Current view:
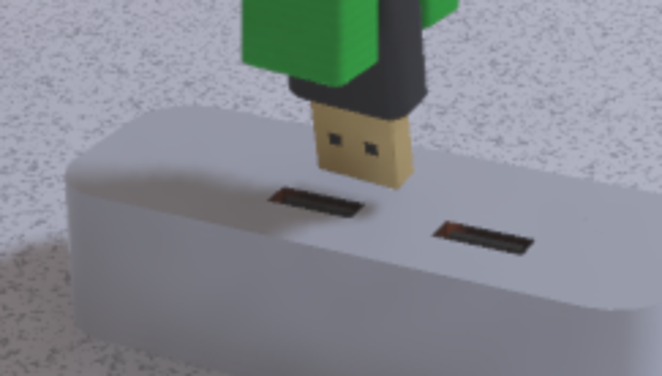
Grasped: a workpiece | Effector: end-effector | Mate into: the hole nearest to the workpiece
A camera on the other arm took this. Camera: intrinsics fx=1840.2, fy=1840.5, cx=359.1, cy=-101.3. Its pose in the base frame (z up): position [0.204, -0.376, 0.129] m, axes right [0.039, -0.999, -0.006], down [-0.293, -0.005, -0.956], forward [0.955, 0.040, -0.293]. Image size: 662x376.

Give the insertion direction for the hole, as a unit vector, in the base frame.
[0.00, 0.00, -1.00]

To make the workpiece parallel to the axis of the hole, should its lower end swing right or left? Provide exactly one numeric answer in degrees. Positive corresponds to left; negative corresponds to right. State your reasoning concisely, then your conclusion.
Lower end at (365, 171)
10 mm back along its center line: (359, 106)
If it were straight, that would be at (365, 99)
The difference has a component of 6.5 px left
At about 7.86 px/mm, that's 6.5 / 7.86 = 0.8 mm
Its back end leans asin(0.8 / 10) = 5° that way, so its lower end points right
Answer: 5

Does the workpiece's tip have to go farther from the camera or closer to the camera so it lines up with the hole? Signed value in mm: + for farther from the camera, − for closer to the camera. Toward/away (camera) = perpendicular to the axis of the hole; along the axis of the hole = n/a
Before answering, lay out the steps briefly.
Lower end at (365, 171), hole at (316, 202)
Gap along the axis ≈ 4.2 mm
Pushed straight in, it lands at (366, 200)
Its miss has a component of 1.5 px farther from the camera
Scale that way ≈ 3.47 px/mm
Offset = 1.5 / 3.47 = 0.4 mm
Answer: -0.4

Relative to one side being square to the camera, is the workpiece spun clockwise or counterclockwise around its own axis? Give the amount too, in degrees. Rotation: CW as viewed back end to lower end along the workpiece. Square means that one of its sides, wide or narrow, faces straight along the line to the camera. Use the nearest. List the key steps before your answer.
Across its lower end, its midline runs from (326, 160) to (406, 182)
Square to the camera, that would run from (319, 175) to (412, 166)
So it's rolled about 33° clockwise
Answer: 33° clockwise

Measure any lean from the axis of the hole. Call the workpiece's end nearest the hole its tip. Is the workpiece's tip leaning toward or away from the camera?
It's leaning away from the camera.

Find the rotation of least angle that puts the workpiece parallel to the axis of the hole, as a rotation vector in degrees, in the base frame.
[4, 11, 0]

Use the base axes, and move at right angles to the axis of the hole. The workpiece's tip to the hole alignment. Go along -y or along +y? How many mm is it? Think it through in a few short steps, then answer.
Move right ≈ -6.5 mm, along [0.05, -1.00, 0.00]
Move farther from the camera ≈ -0.4 mm, along [1.00, 0.05, 0.00]
y: -6.5 × -1.0 + -0.4 × 0.05 = 6.5 mm
Answer: 6.5 mm +y
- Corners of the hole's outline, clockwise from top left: (266, 200), (283, 186), (366, 203), (350, 219)
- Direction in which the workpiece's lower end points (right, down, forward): [0.09, 0.88, 0.46]
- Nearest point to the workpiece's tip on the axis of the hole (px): (315, 173)
